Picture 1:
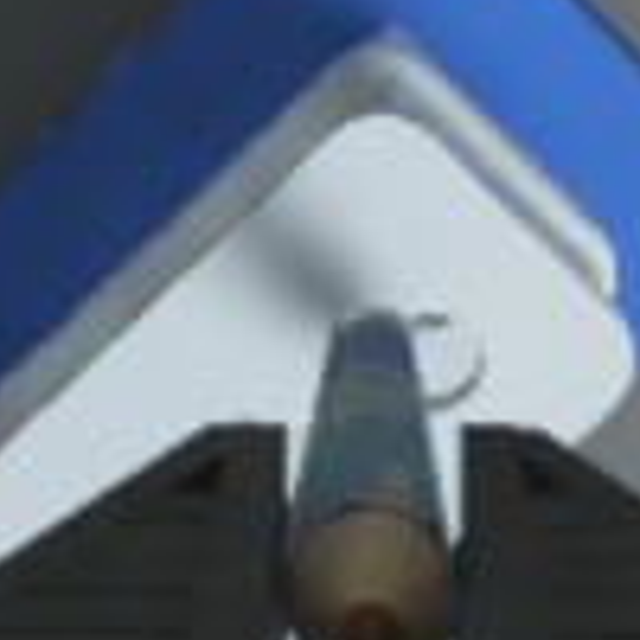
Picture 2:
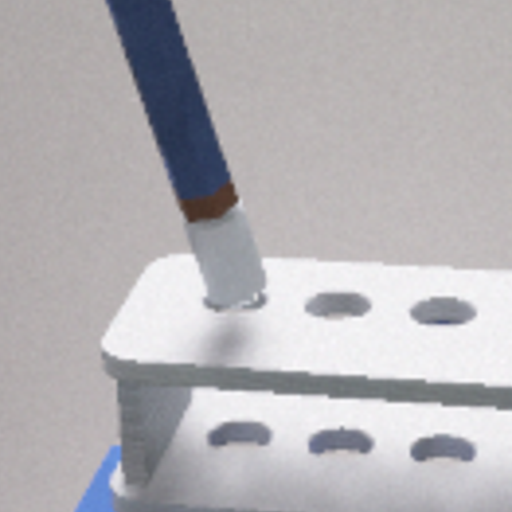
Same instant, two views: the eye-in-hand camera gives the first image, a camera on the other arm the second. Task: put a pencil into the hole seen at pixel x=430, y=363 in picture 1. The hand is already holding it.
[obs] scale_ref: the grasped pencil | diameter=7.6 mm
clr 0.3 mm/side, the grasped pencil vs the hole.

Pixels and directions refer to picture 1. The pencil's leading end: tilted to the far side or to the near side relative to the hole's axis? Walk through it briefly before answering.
If it were straight, the pencil would be seen about 21° from end-on
It's seen about 4° from end-on
Its back end leans 21 - 4 = 17° to the near side, so its leading end points to the far side
=> Far side

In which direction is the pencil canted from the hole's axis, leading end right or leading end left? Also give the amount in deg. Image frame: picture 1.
0°

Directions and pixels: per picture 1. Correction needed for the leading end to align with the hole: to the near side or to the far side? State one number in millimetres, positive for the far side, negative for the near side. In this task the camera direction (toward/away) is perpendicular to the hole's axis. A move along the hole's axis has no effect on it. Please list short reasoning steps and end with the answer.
Picture 1: leading end at (374, 352), hole at (430, 363)
Picture 2: leading end at (240, 293), hole at (235, 299)
Let g be the gap along the axis, d the offset away from picture 1's camera, and s the offset to the right in picture 1
s ≈ -4.4 mm
In picture 1 it looks -1.0 mm out along the axis: 0.37 g + 0.93 d + 0.02 s = -1.0
In picture 2 it looks 0.6 mm out along the axis: 0.91 g + 0.22 d + 0.35 s = 0.6
Solving: g = 2.9 mm, d = -2.1 mm
=> 2.1

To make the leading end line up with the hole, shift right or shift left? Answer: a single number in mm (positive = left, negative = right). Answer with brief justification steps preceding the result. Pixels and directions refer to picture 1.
Leading end at (374, 352), hole at (430, 363)
Gap along the axis ≈ 2.9 mm
Pushed straight in, it lands at (374, 339)
Its miss has a component of 55.1 px left
Scale that way ≈ 12.42 px/mm
Offset = 55.1 / 12.42 = 4.4 mm
=> -4.4

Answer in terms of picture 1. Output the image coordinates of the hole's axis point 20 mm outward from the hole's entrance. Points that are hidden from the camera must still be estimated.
(433, 463)

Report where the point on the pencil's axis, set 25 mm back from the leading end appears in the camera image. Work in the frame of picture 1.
(374, 379)

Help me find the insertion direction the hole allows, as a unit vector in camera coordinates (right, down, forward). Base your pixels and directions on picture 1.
[-0.02, -0.19, 0.98]

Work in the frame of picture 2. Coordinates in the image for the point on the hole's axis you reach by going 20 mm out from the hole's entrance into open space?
(229, 149)

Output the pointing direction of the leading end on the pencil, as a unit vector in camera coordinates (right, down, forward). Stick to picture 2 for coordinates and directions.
[0.29, 0.81, 0.52]

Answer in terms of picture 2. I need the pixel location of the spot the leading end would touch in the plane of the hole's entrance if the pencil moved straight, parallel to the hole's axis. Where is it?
(240, 314)

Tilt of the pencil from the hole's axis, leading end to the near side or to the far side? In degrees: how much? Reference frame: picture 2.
Far side, 9°

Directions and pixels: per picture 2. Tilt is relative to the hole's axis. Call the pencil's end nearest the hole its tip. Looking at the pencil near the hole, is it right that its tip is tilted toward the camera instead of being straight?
No
